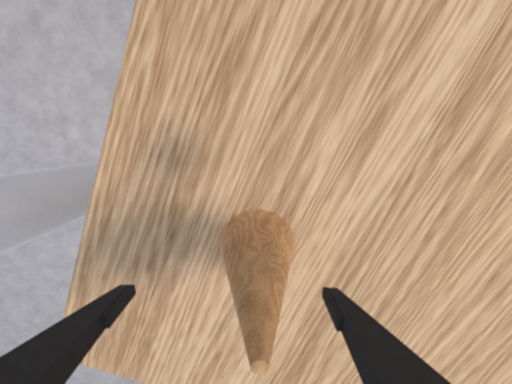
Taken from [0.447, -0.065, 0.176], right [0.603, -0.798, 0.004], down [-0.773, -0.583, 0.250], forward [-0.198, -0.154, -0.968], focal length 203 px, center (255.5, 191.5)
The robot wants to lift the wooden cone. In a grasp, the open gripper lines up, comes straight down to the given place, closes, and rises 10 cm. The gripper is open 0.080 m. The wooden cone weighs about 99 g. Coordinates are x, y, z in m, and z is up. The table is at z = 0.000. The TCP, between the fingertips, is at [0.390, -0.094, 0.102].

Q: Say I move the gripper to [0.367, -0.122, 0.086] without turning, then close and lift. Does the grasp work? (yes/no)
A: yes

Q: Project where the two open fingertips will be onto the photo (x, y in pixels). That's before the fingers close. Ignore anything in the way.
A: [178, 321] and [323, 323]

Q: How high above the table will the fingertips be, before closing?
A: 0.086 m
